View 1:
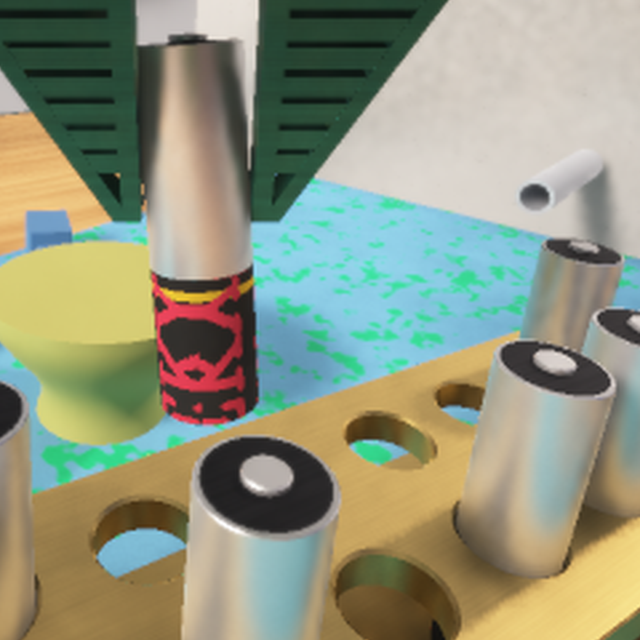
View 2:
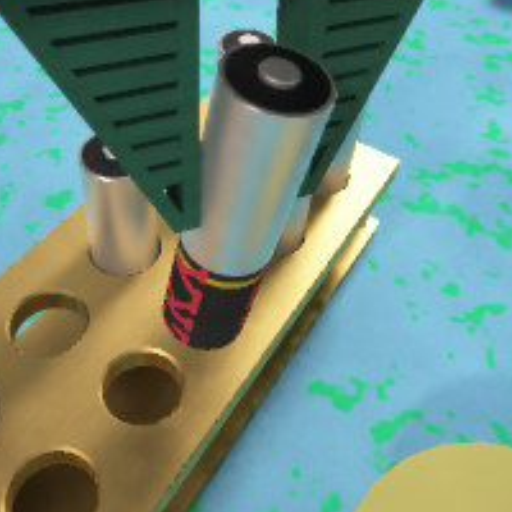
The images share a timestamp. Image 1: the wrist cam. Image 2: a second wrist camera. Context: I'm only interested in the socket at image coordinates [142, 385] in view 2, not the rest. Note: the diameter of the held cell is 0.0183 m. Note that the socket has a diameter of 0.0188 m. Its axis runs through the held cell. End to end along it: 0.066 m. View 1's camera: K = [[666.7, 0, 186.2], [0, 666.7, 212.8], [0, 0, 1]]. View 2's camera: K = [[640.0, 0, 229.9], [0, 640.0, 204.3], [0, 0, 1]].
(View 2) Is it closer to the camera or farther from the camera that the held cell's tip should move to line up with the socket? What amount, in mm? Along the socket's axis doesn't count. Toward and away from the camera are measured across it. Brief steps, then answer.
View 2: tip at (203, 314), socket at (142, 385)
View 1: tip at (209, 399), socket at (281, 481)
Let g be the gap along the axis, d the offset away from view 2's camera, and s the offset to the right in view 2
s ≈ 13.8 mm
In view 2 it looks 13.7 mm out along the axis: 0.47 g + 0.88 d - 0.08 s = 13.7
In view 1 it looks 11.9 mm out along the axis: 0.77 g - 0.63 d + 0.12 s = 11.9
Solving: g = 18.8 mm, d = 6.8 mm
=> 6.8 mm closer
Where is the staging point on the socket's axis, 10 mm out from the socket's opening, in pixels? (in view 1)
(286, 439)
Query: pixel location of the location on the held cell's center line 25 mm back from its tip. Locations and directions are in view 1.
(202, 273)
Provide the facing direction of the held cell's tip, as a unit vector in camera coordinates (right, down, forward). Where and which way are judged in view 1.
[0.06, 0.97, 0.25]
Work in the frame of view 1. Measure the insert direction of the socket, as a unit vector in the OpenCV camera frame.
[-0.05, 0.94, 0.33]
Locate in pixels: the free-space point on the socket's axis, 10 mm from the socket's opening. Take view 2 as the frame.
(141, 363)
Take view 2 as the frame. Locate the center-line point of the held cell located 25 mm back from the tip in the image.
(225, 244)
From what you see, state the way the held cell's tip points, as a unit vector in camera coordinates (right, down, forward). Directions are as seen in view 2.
[-0.20, 0.66, 0.72]
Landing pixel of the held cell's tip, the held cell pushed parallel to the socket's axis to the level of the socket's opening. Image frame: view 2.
(200, 358)
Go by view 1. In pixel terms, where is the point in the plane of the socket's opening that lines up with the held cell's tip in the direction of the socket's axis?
(204, 481)
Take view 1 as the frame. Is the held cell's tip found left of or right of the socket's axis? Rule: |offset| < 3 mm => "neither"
Left
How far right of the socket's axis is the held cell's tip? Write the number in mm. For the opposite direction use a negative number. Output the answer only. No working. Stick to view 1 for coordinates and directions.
-15.1
